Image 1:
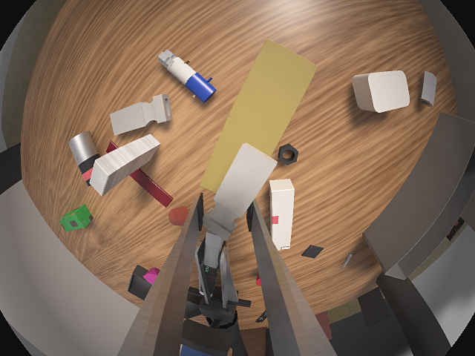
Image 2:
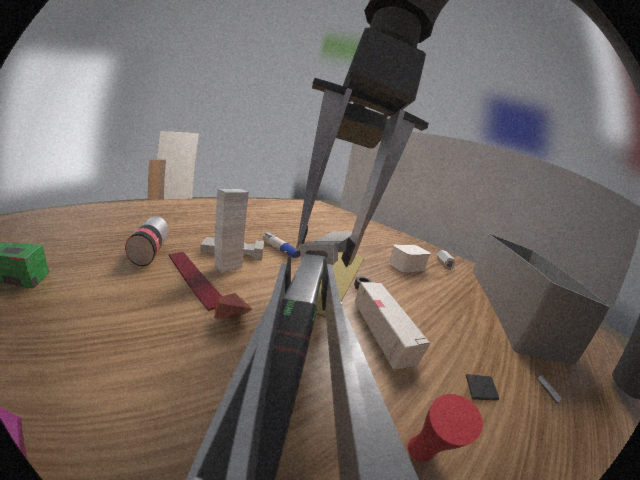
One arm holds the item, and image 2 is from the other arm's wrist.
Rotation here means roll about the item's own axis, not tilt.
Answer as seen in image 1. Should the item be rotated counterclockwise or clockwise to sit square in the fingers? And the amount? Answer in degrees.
24° counterclockwise
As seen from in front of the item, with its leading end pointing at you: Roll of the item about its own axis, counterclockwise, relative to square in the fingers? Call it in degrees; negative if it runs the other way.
24
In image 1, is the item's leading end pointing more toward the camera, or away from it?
Away
